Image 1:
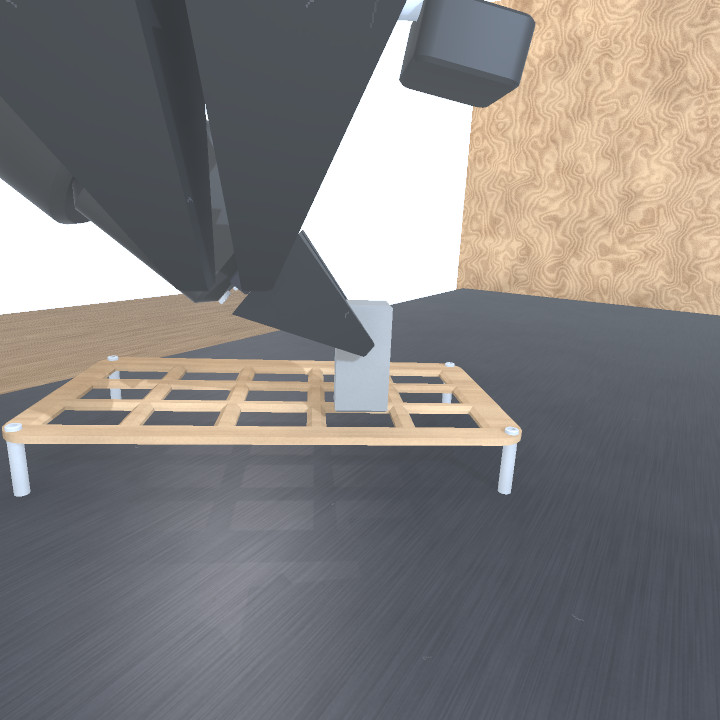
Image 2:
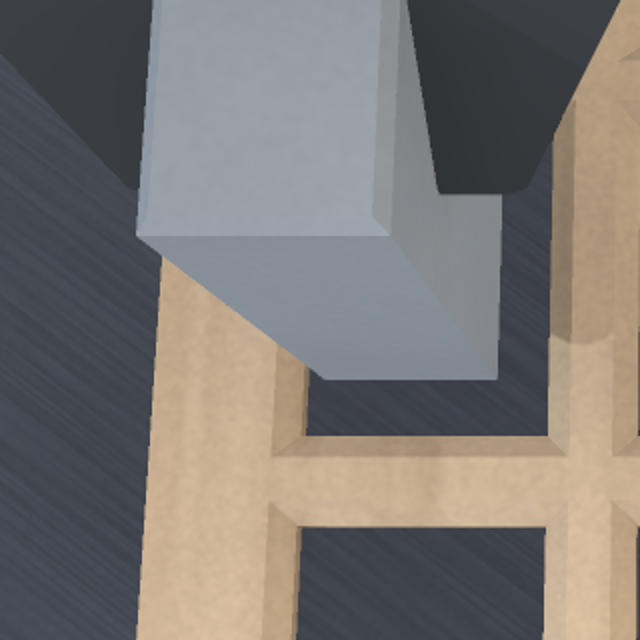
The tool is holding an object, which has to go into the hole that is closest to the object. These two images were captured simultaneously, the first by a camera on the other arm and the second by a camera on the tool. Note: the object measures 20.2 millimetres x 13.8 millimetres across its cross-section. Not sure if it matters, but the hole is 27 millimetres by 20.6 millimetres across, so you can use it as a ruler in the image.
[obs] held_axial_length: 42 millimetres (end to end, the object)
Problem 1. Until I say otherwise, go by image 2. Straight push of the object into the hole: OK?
Yes. It's lined up and straight, so guide it straight in.
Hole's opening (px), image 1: (359, 415)
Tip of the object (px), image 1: (359, 406)
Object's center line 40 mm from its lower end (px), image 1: (363, 306)
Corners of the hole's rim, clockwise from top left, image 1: (325, 406), (389, 406), (397, 425), (326, 424)
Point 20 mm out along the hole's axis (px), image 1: (362, 367)
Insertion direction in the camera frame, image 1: [-0.04, 0.96, 0.26]
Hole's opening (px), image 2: (426, 274)
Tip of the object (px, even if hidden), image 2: (417, 260)
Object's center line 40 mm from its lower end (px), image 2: (277, 65)
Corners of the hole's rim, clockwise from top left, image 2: (311, 122), (551, 122), (545, 433), (296, 433)
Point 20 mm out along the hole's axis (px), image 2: (373, 202)
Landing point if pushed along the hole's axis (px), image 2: (426, 272)
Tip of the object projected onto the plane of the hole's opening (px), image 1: (359, 415)
